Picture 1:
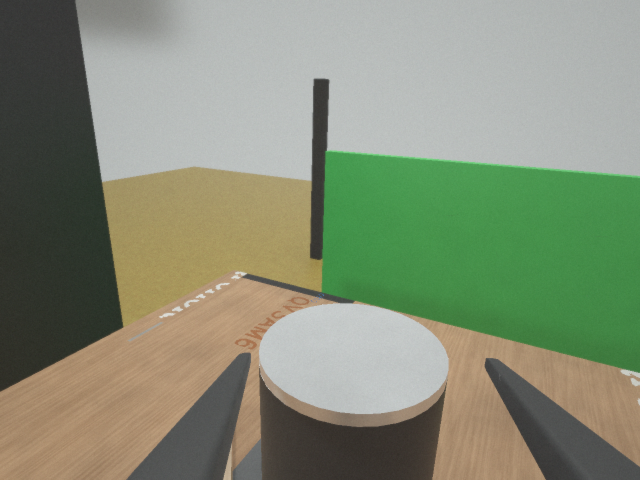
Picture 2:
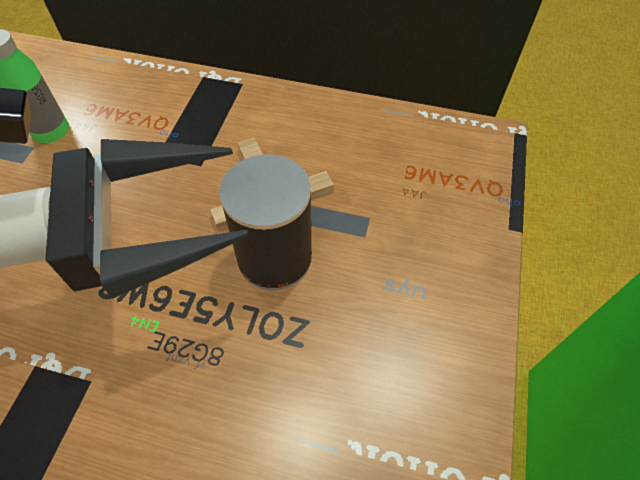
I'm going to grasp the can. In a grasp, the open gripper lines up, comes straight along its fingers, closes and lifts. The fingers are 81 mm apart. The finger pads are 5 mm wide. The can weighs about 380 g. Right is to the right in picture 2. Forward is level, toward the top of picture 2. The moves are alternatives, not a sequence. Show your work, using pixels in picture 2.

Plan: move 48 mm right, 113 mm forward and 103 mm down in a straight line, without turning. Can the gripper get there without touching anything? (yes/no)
Path of the gripper's tip: (239, 189) to (305, 167)
Height above the table: 118 mm to 15 mm
After 16 mm, a finger hits the can at (256, 225).
Answer: no

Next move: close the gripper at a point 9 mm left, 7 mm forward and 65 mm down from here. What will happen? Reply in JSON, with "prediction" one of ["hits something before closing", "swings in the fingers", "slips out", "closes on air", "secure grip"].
Open fingertips: (233, 193) and (246, 265)
Their height above the table: 53 mm
Way in: clear.
The fingers overlap it by 9 mm from their tips.
They meet a corner or a slope.
That's too steep for friction to hold.
Answer: {"prediction": "slips out"}
